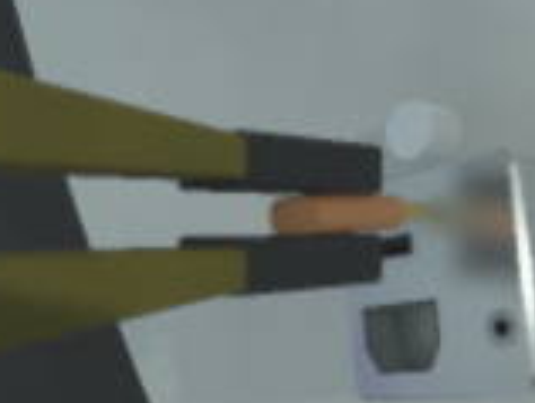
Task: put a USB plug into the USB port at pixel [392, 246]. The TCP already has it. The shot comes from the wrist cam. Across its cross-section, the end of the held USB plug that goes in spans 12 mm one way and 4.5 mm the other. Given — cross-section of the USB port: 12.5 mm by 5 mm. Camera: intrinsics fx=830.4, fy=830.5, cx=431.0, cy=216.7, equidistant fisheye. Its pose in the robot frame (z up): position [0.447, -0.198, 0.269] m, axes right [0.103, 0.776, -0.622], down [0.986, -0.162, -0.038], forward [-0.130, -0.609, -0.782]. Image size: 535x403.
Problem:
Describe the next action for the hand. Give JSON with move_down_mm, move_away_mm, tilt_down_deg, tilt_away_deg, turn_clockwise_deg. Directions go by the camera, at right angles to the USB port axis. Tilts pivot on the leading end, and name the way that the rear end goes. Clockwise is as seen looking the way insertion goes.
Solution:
{"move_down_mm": 8.8, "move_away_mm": 7.0, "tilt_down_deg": -4, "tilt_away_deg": 7, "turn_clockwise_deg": -9}
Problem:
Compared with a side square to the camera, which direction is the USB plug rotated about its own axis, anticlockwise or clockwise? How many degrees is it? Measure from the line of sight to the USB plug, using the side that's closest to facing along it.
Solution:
Clockwise, 1.4°
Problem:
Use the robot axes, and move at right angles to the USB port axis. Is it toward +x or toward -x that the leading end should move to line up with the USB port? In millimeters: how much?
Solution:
+x, 7 mm
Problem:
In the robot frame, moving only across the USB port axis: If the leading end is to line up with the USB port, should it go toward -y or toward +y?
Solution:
-y
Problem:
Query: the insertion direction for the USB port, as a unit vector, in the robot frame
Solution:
[0.00, 0.00, -1.00]
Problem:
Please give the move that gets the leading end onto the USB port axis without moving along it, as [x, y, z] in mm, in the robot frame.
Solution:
[7.4, -8.5, 0.0]
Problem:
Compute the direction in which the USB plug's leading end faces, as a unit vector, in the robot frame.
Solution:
[-0.09, -0.11, -0.99]
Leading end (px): [408, 210]
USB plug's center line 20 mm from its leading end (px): [358, 213]
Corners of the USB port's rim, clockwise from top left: [372, 240], [410, 233], [412, 253], [374, 260]
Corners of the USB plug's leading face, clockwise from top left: [387, 201], [430, 200], [430, 220], [388, 220]
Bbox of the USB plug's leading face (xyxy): [387, 200, 430, 220]
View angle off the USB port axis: 41.2°
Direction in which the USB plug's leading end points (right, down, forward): [0.52, -0.03, 0.85]
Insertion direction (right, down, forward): [0.62, 0.04, 0.78]
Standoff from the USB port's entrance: 3 mm
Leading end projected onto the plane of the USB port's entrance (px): [415, 211]
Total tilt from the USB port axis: 8.1°
